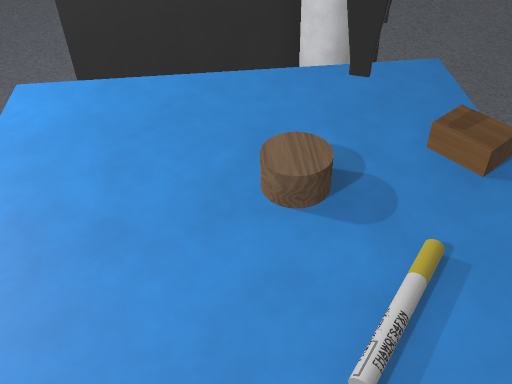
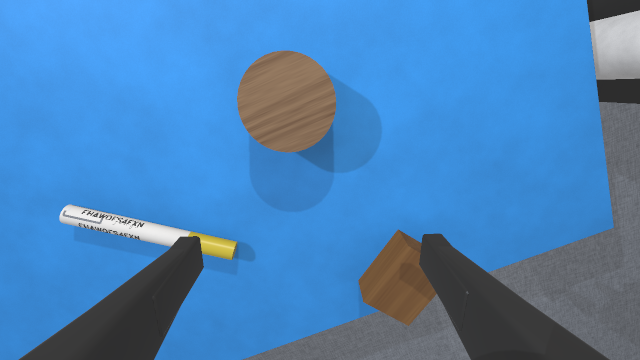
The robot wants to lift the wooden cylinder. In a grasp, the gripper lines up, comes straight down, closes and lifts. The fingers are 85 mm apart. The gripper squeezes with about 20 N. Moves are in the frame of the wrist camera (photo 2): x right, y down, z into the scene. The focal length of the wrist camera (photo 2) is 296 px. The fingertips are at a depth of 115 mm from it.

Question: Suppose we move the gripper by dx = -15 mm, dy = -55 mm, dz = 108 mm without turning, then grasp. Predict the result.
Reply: It slips out as the fingers close.

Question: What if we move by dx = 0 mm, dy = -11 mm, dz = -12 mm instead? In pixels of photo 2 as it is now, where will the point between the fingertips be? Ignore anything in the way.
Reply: [311, 227]

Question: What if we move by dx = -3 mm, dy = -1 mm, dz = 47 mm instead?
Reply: [308, 228]

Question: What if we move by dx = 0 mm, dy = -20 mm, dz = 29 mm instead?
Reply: [313, 195]

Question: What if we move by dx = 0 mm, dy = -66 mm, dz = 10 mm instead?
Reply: [313, 90]

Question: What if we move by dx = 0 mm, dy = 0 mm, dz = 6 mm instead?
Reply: [312, 247]

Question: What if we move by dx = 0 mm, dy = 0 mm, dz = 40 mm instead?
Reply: [314, 232]

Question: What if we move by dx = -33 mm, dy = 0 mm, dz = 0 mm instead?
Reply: [226, 251]

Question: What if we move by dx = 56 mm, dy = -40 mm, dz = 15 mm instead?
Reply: [439, 151]
